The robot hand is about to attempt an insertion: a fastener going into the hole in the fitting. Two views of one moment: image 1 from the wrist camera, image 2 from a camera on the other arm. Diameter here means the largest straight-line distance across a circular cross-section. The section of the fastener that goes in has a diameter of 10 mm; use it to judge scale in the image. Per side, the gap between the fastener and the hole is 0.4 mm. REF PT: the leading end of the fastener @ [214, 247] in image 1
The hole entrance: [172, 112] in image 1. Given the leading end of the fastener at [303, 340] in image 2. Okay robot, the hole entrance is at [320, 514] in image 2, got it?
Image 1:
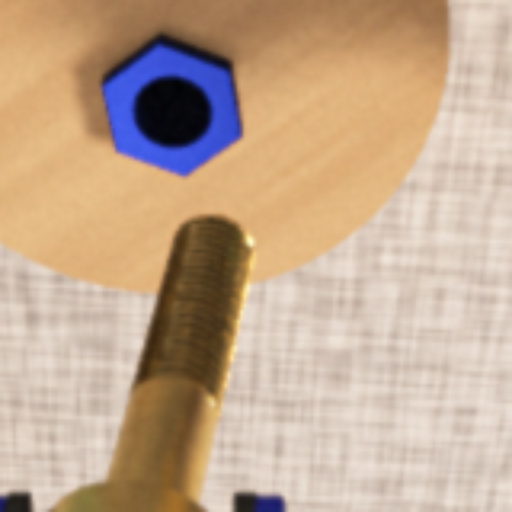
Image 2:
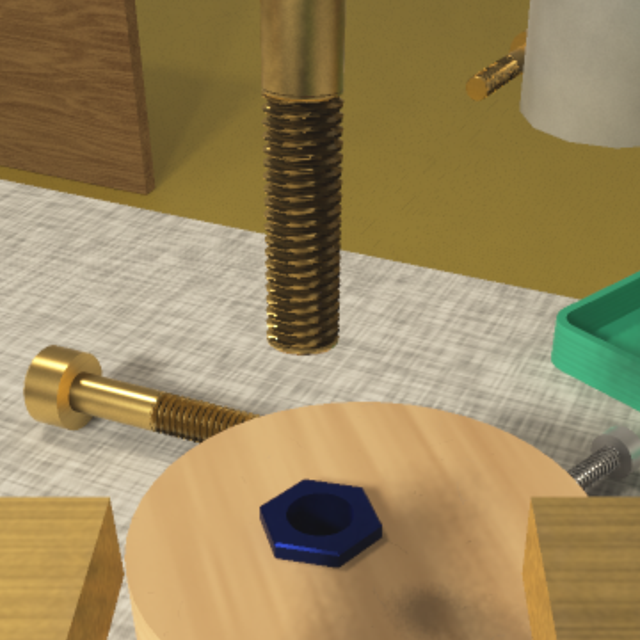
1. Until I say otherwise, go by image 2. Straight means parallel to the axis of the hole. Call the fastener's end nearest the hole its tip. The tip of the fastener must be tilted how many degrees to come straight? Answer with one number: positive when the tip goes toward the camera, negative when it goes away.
-6°
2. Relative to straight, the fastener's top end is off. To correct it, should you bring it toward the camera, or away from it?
toward
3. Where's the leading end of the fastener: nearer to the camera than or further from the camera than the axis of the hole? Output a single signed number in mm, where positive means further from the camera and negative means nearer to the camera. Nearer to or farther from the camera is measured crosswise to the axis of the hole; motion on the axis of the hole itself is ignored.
-6.6
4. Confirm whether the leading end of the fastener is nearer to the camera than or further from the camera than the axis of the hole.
nearer
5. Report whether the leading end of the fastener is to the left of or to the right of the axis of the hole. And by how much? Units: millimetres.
left, 2.1 mm
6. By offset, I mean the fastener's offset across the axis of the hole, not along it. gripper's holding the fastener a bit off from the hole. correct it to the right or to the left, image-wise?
to the right
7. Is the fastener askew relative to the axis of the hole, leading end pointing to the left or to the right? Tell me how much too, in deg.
left, 1 degree
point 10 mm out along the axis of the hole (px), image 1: [168, 148]
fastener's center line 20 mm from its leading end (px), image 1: [189, 346]
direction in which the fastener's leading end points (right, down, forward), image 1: [0.10, -0.65, 0.75]
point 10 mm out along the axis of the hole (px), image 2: [319, 463]
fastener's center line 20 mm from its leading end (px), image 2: [302, 192]
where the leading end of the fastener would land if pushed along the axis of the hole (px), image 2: [307, 541]
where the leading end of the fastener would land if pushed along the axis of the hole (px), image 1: [224, 108]
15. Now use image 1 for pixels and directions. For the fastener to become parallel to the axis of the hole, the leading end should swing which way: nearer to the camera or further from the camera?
further
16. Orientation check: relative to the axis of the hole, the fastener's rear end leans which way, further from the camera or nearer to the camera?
further
